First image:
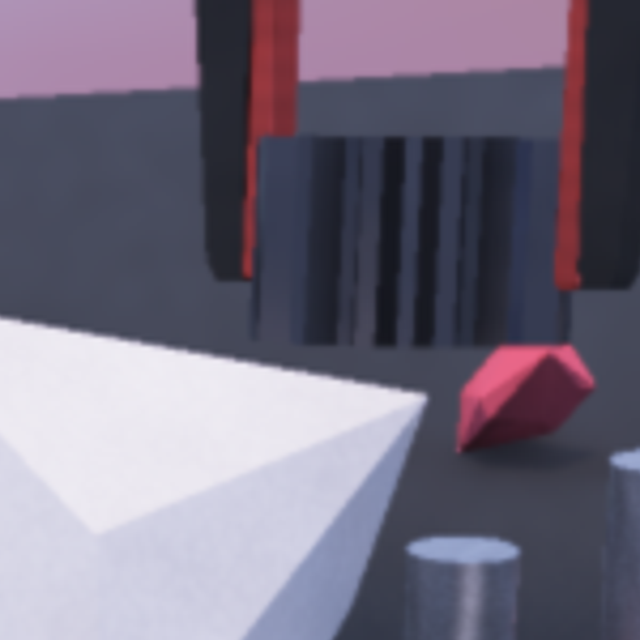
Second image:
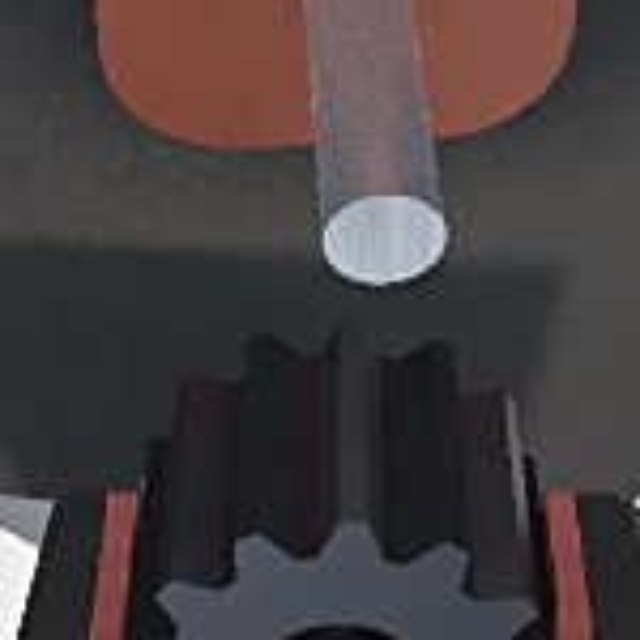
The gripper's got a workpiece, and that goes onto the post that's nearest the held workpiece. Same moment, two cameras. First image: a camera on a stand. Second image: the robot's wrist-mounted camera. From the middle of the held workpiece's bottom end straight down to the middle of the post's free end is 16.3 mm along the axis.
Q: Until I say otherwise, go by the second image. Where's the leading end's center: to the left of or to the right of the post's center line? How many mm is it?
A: left, 4.4 mm
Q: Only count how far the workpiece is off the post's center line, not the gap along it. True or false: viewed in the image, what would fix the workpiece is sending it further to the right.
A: True
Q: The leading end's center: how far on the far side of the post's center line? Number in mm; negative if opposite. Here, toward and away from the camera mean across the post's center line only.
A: 2.6
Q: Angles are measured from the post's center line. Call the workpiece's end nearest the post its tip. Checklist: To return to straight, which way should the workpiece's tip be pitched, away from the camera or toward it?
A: The tip should be pitched 8° toward the camera.
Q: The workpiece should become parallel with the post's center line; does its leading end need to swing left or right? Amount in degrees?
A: left, 3 deg
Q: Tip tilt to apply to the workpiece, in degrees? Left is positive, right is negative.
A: +3°
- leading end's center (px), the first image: (408, 342)
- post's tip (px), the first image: (463, 549)
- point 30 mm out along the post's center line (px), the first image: (483, 161)
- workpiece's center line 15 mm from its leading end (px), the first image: (417, 143)
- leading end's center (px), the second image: (340, 475)
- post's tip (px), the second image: (384, 239)
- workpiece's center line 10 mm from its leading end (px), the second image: (340, 608)
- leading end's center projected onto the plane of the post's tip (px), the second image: (324, 272)
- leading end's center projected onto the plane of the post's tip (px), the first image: (398, 550)
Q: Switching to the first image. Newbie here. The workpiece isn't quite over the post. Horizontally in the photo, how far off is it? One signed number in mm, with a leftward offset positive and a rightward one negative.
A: +5.0 mm
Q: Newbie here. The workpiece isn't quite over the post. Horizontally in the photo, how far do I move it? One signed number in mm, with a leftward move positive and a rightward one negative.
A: -5.0 mm
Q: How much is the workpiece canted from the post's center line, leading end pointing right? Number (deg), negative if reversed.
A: 0
